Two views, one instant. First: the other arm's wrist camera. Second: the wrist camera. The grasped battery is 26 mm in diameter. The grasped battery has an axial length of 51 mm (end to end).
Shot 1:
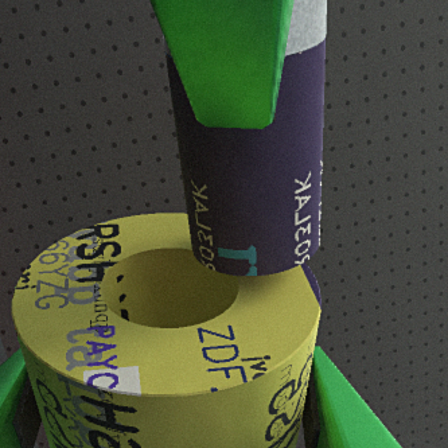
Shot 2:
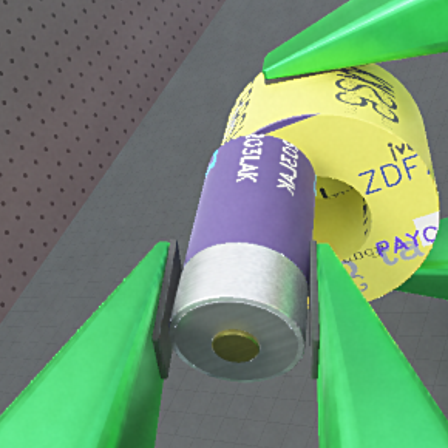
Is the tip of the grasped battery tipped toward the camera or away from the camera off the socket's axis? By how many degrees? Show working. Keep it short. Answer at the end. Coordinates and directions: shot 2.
If it were straight, the grasped battery would be seen about 31° from end-on
It's seen about 38° from end-on
Its tail end leans 38 - 31 = 7° away from the camera, so its tip points toward the camera
So: toward, 7 deg
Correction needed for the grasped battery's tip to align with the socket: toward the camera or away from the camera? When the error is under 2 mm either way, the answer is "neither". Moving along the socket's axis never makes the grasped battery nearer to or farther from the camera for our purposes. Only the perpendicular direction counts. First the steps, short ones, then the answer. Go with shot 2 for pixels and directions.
Shot 2: tip at [262, 180], socket at [319, 222]
Shot 1: tip at [255, 243], socket at [170, 284]
Let g be the gap along the axis, d the offset away from shot 2's camera, and s the offset to the right in shot 2
s ≈ -15.1 mm
In shot 2 it looks -9.5 mm out along the axis: 0.56 g + 0.83 d + 0.06 s = -9.5
In shot 1 it looks 7.7 mm out along the axis: 0.82 g + 0.23 d - 0.52 s = 7.7
Solving: g = 3.4 mm, d = -12.6 mm
So: away
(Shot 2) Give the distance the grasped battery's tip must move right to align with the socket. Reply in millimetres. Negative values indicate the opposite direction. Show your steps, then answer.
Tip at [262, 180], socket at [319, 222]
Gap along the axis ≈ 3.5 mm
Pushed straight in, it lands at [263, 172]
Its miss has a component of 60.5 px left
Scale that way ≈ 4.02 px/mm
Offset = 60.5 / 4.02 = 15.0 mm
So: 15.0
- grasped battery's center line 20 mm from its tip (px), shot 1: [250, 143]
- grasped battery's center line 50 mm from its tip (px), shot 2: [236, 343]
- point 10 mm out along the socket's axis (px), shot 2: [318, 245]
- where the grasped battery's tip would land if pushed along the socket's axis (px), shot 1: [254, 258]
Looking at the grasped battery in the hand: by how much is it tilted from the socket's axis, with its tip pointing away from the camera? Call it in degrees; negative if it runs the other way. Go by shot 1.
-2
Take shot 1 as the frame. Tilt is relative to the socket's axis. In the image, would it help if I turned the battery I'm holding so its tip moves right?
No
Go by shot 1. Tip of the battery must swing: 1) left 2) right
1
